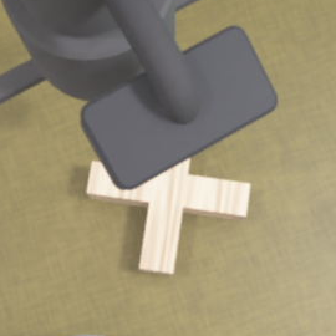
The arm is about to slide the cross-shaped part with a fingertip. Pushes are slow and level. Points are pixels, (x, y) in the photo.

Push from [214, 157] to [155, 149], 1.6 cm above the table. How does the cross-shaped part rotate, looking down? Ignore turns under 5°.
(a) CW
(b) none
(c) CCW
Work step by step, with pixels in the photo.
In the photo, it goes mostly left.
The center of mass is at [168, 191].
The push's line passes above the center of mass.
Pushing left, above the center of mass, turns it counterclockwise.
Answer: c
